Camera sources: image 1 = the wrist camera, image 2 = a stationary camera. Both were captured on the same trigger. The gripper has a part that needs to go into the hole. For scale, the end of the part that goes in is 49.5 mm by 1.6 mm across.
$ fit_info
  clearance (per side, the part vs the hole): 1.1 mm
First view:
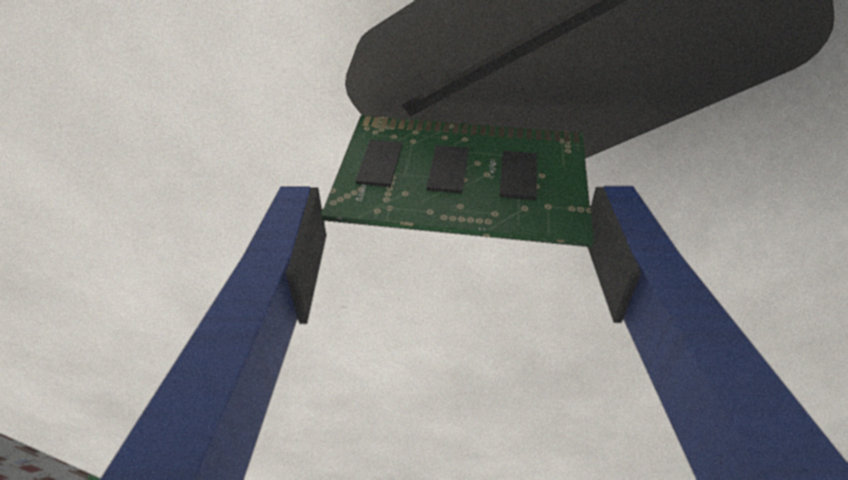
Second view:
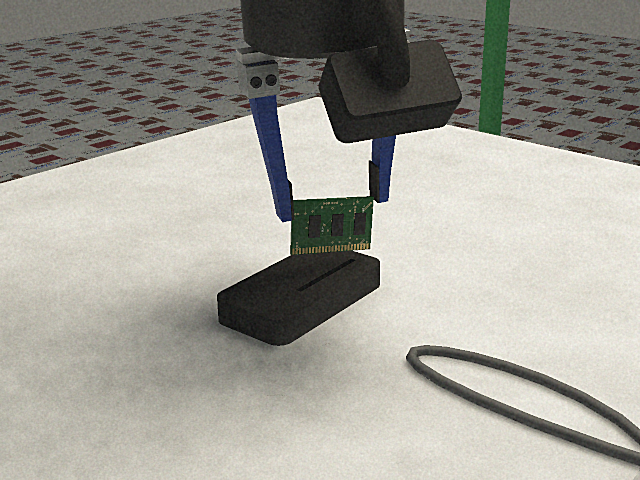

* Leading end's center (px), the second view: x=330, y=251
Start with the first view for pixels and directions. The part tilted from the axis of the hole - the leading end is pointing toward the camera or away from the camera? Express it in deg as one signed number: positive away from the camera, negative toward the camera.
-3
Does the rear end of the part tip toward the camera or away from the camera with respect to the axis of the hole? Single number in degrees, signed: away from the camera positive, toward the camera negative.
+3
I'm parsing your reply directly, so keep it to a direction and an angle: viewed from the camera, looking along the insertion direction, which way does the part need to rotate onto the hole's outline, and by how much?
counterclockwise 32°
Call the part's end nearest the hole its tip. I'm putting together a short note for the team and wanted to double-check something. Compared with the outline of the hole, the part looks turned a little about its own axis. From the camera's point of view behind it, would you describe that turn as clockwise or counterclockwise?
Clockwise
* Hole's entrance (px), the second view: x=327, y=274
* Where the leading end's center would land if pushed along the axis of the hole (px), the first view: x=469, y=108
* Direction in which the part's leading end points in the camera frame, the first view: [0.14, -0.73, 0.67]
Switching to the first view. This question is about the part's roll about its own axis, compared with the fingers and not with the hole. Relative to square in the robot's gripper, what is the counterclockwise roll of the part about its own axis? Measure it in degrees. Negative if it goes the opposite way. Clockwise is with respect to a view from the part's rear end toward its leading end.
0
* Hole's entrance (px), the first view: x=504, y=57
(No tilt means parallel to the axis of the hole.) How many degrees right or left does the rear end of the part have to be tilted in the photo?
5° right.
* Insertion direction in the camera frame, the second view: [0.01, 0.92, 0.40]
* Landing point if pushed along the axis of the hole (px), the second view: x=330, y=263
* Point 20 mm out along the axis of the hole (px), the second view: x=326, y=242
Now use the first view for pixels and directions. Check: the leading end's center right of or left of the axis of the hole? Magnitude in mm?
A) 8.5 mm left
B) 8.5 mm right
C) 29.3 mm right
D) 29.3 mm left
A
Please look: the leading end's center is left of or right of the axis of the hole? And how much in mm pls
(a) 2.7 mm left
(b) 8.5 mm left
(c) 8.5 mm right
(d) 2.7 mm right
b
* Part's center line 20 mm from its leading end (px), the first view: x=460, y=185
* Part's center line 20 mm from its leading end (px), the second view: x=332, y=219
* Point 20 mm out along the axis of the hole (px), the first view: x=509, y=104
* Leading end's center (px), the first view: x=469, y=126
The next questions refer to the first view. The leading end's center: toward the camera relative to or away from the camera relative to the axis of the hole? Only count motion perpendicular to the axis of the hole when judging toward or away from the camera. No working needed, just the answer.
Away
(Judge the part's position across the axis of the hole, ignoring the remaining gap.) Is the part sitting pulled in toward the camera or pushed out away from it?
Pushed out away from the camera, 11.6 mm.
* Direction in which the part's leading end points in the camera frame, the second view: [-0.05, 0.95, 0.31]
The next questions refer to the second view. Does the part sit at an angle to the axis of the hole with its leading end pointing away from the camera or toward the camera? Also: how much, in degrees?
5° toward
